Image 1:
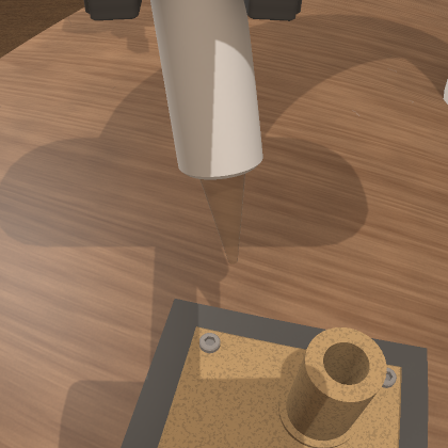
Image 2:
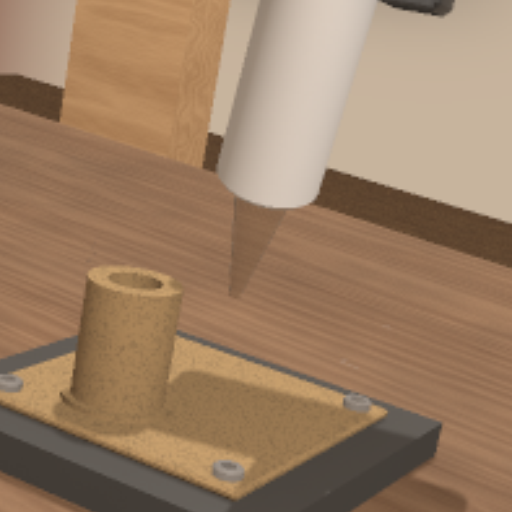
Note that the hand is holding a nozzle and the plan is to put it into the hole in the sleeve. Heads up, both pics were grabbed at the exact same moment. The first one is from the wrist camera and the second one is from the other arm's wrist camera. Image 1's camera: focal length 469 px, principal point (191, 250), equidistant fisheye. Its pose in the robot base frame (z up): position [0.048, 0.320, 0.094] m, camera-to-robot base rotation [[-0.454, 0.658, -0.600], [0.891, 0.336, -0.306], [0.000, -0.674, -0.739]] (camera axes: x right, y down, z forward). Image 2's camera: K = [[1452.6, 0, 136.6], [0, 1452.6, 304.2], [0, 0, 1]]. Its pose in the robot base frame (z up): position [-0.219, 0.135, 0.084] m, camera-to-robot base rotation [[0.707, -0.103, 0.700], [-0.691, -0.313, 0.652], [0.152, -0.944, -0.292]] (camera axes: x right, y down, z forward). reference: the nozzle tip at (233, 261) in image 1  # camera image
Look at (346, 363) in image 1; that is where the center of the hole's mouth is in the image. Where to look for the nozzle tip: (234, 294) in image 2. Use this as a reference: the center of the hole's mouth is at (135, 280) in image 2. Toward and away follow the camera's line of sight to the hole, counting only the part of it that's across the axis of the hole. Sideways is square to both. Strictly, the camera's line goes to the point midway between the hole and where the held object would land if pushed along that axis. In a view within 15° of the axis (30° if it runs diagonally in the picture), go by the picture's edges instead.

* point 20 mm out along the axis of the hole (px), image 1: (373, 313)
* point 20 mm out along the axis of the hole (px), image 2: (150, 185)
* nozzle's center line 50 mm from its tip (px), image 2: (304, 50)
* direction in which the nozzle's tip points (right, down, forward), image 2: [-0.19, 0.79, 0.59]
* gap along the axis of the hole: 8.8 mm
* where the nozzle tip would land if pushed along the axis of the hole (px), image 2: (226, 340)
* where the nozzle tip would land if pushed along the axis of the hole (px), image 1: (230, 284)
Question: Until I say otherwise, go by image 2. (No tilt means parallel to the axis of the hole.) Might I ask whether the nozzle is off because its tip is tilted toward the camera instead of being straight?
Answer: No
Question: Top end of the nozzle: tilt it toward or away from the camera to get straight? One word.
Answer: away
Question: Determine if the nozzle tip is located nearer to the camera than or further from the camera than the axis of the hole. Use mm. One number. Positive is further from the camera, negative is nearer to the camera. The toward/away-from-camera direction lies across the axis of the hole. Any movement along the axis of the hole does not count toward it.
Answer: -28.9
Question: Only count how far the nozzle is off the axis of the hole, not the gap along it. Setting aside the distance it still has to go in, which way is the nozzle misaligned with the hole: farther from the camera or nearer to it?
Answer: Nearer
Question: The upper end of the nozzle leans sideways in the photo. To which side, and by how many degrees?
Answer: Right, 3.9°
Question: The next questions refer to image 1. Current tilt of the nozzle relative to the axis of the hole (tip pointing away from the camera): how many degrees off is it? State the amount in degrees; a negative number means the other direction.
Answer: -13.6
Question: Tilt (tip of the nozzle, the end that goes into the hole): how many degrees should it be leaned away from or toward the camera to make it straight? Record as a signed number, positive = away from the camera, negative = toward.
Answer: 13.6°
